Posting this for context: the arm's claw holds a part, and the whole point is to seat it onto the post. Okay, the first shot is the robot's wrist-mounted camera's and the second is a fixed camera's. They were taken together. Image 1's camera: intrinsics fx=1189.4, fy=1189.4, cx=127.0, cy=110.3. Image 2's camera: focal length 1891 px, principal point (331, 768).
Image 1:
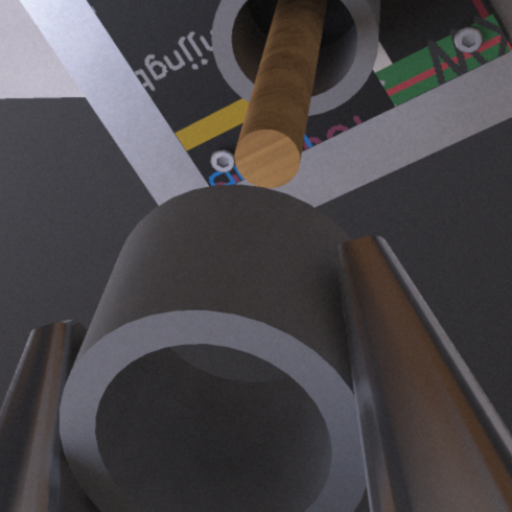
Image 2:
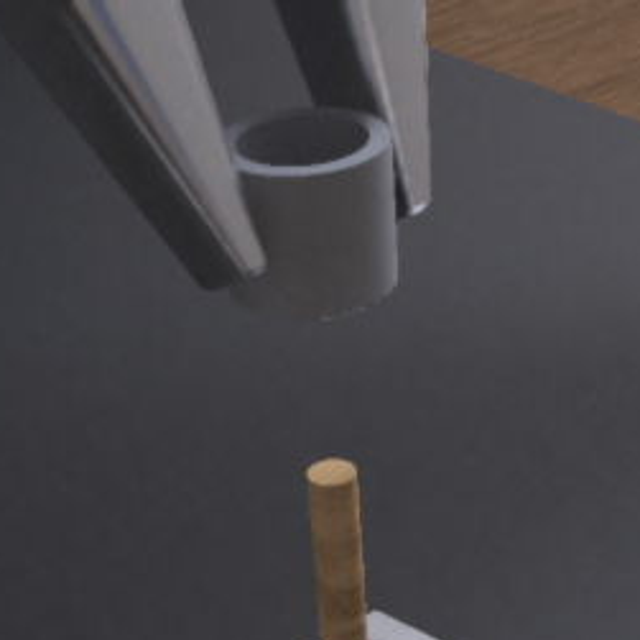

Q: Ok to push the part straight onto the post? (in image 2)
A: Yes. It's lined up and straight, so slide it straight on.
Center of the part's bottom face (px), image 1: (242, 299)
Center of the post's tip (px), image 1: (267, 159)
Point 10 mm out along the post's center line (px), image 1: (258, 197)
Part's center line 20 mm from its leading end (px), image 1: (213, 432)
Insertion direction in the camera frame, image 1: [0.20, -0.40, 0.89]
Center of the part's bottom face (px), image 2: (312, 282)
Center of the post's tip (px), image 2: (331, 472)
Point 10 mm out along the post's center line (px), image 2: (327, 416)
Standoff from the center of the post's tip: 33 mm
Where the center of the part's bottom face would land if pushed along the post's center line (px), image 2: (327, 476)
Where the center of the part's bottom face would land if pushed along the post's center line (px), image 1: (274, 152)
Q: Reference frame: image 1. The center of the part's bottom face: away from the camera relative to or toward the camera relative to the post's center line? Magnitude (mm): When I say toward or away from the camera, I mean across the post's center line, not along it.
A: Toward, 1 mm
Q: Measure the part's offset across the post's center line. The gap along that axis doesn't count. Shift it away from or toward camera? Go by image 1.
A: Away
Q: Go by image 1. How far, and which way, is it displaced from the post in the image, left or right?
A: 1 mm right
